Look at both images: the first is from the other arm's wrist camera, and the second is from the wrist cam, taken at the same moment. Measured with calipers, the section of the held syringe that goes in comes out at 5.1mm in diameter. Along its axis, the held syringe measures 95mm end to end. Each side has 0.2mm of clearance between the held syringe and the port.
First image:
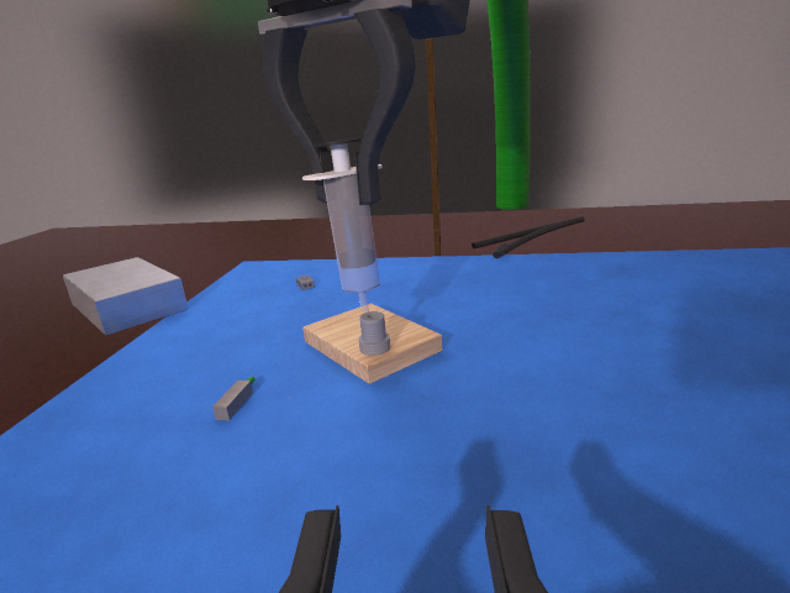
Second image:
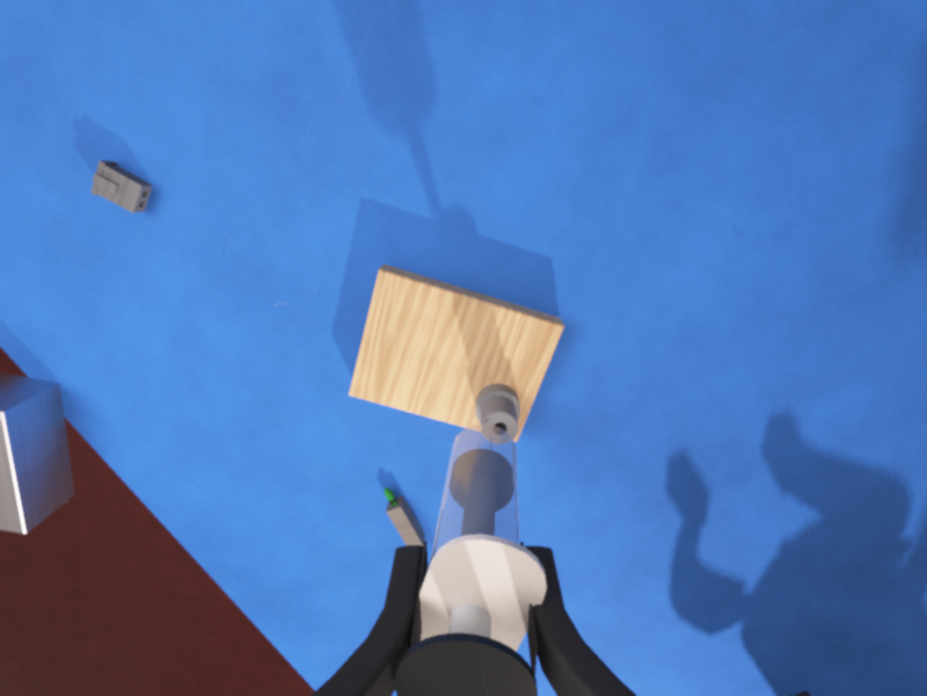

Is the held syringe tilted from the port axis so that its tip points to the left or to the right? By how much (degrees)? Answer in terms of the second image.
right, 4°
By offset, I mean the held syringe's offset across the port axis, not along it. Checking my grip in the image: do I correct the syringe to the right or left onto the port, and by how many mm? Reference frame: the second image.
Right, 5.2 mm
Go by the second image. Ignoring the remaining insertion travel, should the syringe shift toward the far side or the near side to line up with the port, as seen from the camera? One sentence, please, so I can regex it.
It should shift toward the far side.
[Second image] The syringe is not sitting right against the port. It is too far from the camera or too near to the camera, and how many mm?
Too near to the camera, by 1.5 mm.
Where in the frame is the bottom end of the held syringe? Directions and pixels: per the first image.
(365, 311)
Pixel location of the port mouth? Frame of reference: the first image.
(372, 316)
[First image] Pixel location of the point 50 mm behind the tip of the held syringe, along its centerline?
(351, 226)
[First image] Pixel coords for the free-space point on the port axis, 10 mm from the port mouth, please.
(370, 299)
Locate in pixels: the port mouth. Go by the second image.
(500, 428)
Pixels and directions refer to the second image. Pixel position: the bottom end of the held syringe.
(486, 428)
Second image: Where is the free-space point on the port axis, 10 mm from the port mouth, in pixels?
(501, 443)
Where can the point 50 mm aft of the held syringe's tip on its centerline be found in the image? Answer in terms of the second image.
(478, 521)
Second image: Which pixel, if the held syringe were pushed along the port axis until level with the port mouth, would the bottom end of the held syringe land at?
(485, 426)
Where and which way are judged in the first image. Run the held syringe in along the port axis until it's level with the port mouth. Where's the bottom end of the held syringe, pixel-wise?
(365, 313)
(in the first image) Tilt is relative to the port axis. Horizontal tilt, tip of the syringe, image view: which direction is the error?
Right
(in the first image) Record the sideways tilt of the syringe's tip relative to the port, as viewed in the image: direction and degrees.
Right, 3°
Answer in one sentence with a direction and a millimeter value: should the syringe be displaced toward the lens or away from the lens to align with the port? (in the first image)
It should be displaced 4.2 mm toward the lens.
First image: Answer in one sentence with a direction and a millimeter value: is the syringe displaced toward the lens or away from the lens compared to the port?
It is displaced 4.2 mm away from the lens.
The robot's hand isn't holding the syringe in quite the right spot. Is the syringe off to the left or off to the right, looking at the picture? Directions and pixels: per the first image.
It's off to the left.
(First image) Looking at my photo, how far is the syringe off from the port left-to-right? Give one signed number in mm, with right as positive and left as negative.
-3.5 mm
